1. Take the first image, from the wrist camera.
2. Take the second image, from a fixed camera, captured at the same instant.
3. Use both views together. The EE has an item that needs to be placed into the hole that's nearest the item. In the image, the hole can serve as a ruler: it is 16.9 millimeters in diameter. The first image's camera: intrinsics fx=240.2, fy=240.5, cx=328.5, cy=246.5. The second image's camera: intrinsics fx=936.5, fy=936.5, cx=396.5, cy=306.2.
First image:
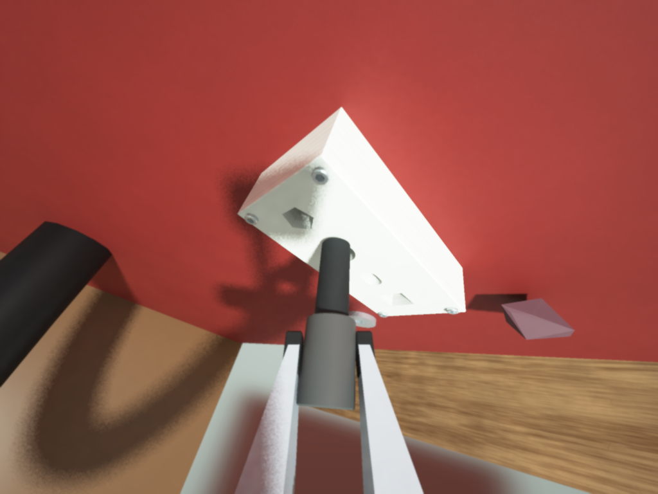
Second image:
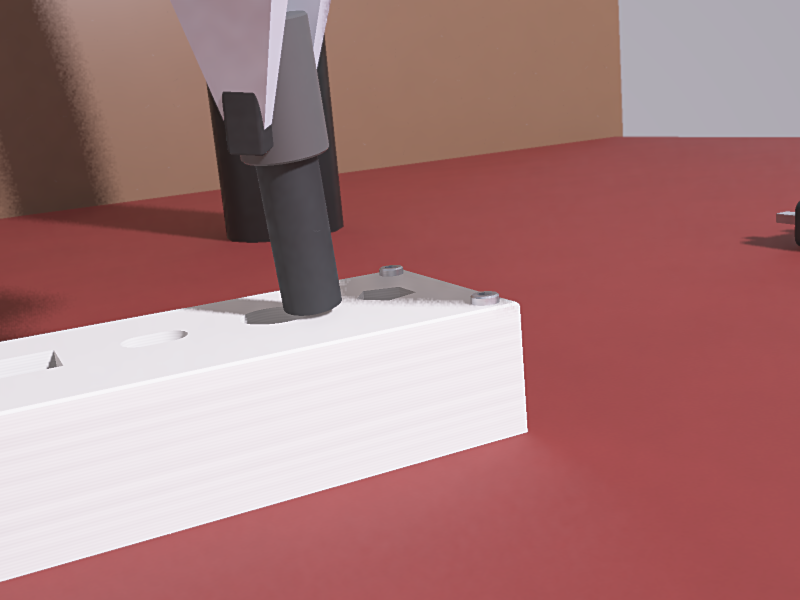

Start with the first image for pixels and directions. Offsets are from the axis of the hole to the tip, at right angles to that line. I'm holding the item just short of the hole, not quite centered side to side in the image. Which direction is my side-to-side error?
Leftward.

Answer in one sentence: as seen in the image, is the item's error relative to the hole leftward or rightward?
Its error is leftward.

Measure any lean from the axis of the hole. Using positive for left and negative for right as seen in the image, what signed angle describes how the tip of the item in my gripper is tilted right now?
9.3°

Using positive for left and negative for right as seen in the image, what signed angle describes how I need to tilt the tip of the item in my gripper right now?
-9.3°

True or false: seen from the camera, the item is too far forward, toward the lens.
True

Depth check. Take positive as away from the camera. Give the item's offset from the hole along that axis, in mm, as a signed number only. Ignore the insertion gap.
-9
